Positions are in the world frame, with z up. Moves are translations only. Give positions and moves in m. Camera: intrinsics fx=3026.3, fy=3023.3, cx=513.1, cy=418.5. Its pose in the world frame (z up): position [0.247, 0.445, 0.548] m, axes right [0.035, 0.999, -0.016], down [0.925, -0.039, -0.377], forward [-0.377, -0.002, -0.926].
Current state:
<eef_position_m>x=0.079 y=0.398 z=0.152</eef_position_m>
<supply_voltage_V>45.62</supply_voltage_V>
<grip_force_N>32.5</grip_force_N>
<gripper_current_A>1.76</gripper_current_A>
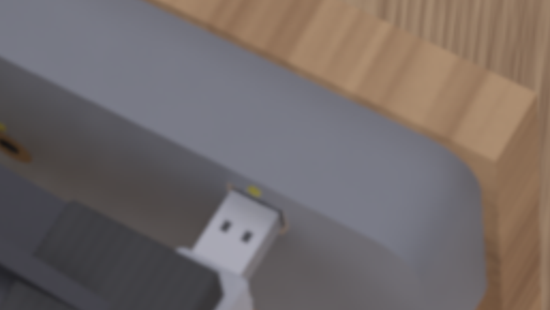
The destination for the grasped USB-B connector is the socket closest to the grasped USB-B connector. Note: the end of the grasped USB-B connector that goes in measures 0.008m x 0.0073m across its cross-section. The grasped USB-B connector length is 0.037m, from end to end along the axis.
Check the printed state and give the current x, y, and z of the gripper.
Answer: x=0.079 y=0.398 z=0.152

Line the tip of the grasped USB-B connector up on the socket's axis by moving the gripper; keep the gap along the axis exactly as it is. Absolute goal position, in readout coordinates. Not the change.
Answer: x=0.079 y=0.398 z=0.152

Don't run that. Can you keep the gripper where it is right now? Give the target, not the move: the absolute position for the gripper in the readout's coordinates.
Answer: x=0.079 y=0.398 z=0.152
